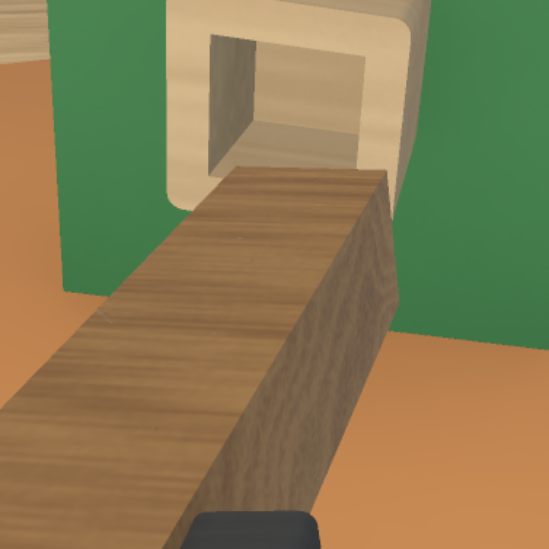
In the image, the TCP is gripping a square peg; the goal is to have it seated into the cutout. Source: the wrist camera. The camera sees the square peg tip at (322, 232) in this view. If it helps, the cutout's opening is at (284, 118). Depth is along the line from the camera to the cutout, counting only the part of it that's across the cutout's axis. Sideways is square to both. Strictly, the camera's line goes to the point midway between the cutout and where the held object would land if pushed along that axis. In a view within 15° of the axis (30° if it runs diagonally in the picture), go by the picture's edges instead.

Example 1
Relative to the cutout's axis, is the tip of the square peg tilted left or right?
Right
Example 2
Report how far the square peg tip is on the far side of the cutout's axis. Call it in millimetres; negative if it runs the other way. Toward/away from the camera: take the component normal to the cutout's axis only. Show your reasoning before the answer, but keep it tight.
Tip at (322, 232), cutout at (284, 118)
Gap along the axis ≈ 16.4 mm
Pushed straight in, it lands at (349, 171)
Its miss has a component of 16.1 px away from the camera
Scale that way ≈ 8.02 px/mm
Offset = 16.1 / 8.02 = 2.0 mm
Answer: 2.0
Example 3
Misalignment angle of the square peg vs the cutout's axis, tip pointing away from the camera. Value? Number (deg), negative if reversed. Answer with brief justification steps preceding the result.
If it were straight, the square peg would be seen about 28° from end-on
It's seen about 33° from end-on
Its tail end leans 33 - 28 = 5° away from the camera, so its tip points towards the camera
Answer: -5
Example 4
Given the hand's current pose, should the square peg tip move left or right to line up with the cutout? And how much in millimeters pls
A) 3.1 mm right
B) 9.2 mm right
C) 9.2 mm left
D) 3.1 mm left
C
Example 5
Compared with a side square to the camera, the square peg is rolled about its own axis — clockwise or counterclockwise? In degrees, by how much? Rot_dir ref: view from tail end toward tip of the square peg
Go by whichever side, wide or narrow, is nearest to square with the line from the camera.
Counterclockwise, 35°
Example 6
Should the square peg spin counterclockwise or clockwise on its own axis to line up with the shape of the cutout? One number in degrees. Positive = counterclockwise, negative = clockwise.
-10
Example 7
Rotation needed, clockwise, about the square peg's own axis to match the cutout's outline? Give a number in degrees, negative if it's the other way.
10
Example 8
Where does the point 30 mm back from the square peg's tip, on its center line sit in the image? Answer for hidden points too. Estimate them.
(192, 431)
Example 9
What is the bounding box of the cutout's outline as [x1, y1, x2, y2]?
[208, 34, 365, 195]
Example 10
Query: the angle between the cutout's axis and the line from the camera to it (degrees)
23°
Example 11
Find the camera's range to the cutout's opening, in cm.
10.7 cm
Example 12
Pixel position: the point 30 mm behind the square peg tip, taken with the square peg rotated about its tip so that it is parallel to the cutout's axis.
(240, 420)
